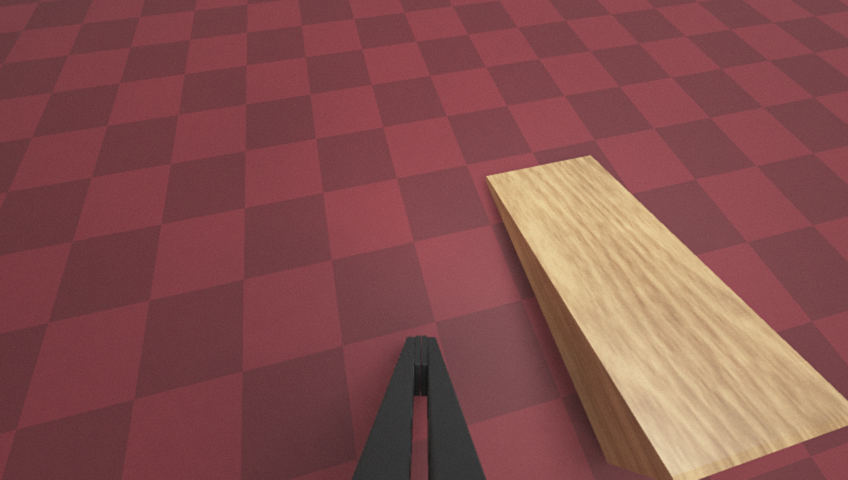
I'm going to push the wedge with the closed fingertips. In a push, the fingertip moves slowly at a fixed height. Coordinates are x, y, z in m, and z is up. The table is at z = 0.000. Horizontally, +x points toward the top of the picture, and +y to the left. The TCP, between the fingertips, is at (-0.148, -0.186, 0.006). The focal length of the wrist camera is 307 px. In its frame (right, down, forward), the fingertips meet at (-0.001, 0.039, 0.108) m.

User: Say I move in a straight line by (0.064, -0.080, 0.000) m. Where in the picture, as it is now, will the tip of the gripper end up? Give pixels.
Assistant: (600, 199)

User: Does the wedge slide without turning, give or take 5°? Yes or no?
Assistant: No
